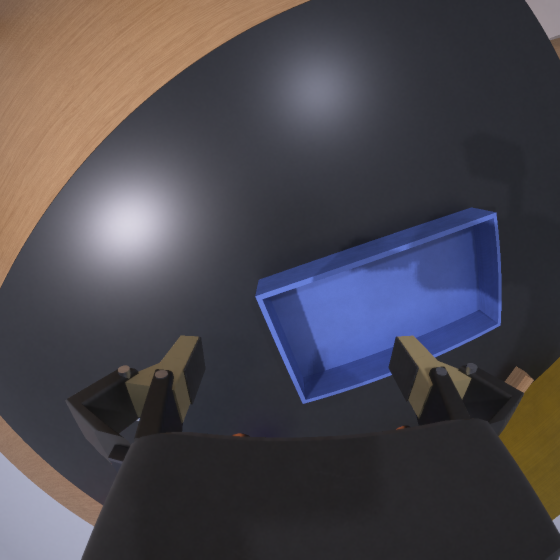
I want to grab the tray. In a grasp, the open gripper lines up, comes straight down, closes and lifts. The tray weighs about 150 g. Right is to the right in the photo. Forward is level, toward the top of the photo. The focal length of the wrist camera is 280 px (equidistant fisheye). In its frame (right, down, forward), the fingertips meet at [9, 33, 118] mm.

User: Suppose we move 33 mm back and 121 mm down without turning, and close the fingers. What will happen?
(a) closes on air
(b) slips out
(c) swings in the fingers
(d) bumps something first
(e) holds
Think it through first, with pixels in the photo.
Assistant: Open fingertips: [240, 307] and [337, 308]
Their height above the table: 6 mm
Way in: clear.
The fingers overlap it by 31 mm from their tips.
Width at the pads: 9 mm
Once gripped, the pads press on it head-on.
Weight: about 150 g
Center of mass: [393, 302], 110 mm horizontally from the middle of where it's gripped
The pads can hold that.
Answer: e

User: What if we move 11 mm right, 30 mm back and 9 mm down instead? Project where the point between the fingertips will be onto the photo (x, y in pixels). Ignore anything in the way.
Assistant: [317, 391]

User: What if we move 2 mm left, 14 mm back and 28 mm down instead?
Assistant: [292, 346]

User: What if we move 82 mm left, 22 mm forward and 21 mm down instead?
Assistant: [137, 290]
